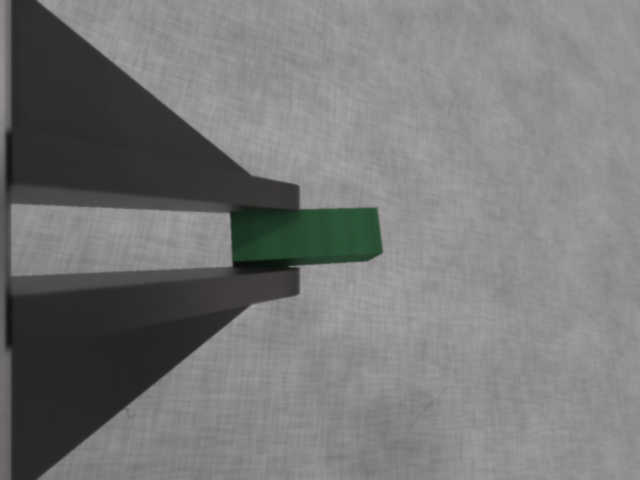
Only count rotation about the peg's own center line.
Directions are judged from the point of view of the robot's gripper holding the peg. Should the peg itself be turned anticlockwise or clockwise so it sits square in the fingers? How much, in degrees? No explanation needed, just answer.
Clockwise, 13°

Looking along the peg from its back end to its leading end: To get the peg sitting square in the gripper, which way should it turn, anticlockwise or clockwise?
Clockwise

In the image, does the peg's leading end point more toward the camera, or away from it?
Away

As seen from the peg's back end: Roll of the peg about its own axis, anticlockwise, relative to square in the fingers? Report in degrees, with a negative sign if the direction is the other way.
13
